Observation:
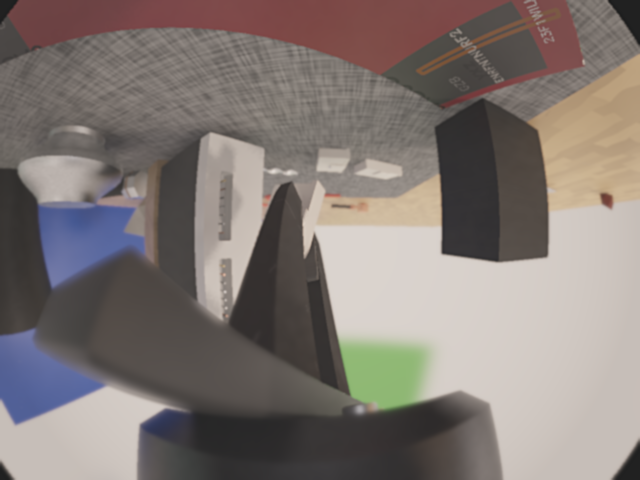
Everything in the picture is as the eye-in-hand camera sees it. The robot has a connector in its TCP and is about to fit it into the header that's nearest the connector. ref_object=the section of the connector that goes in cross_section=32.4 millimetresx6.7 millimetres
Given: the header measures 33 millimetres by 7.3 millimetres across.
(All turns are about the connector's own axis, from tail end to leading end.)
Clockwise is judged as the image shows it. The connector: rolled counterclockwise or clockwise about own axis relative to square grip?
Counterclockwise
